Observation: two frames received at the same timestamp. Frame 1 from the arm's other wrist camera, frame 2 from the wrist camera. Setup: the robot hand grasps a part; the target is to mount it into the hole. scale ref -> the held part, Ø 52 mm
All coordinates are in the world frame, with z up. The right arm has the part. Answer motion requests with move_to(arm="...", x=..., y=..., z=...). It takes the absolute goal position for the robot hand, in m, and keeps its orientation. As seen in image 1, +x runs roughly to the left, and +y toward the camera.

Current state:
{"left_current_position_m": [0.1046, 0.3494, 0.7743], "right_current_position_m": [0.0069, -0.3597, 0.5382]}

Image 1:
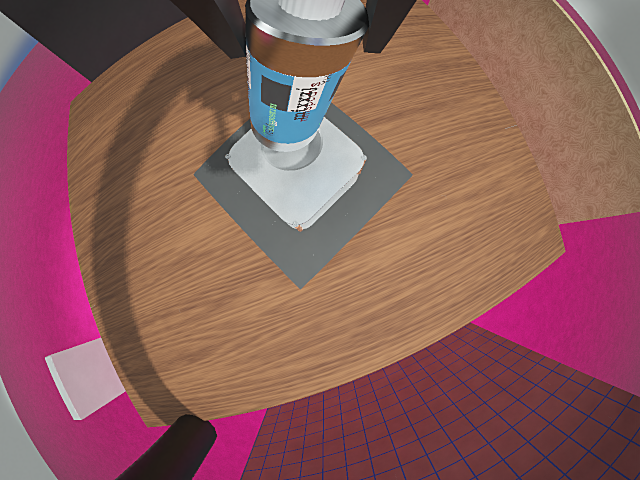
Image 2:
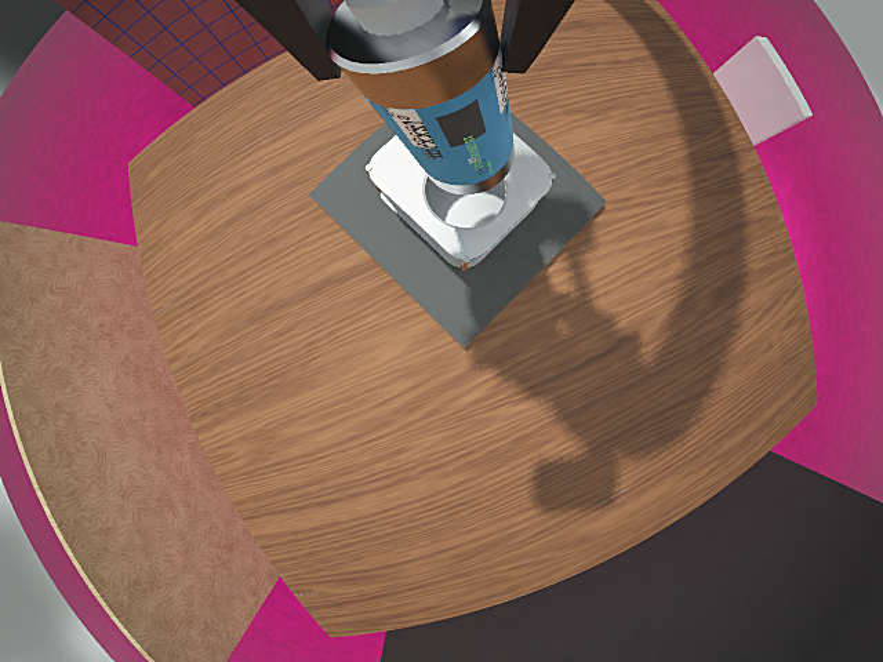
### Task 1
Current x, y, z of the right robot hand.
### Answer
[0.0069, -0.3597, 0.5382]
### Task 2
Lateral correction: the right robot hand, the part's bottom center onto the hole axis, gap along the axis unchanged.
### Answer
move_to(arm="right", x=0.0065, y=-0.3644, z=0.5382)
